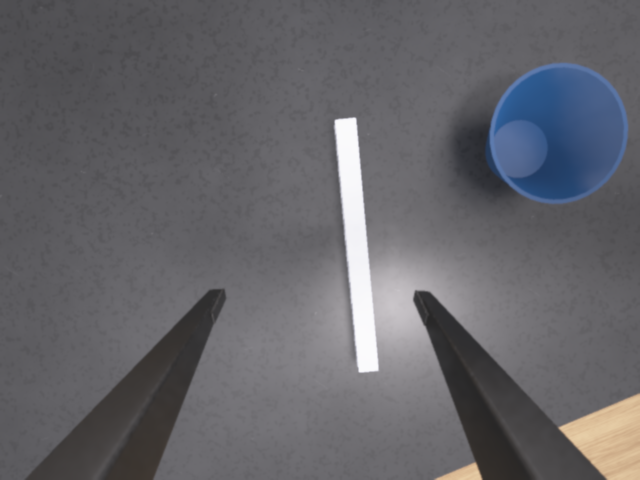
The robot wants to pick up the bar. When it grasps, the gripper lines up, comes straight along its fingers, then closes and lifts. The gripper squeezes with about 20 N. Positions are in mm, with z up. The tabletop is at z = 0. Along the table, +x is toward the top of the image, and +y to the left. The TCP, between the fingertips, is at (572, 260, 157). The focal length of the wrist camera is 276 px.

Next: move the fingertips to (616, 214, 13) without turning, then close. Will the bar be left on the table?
No

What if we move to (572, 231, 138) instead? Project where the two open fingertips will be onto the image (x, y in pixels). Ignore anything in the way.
(285, 284) and (450, 286)

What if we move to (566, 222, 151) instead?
(298, 300) and (477, 302)
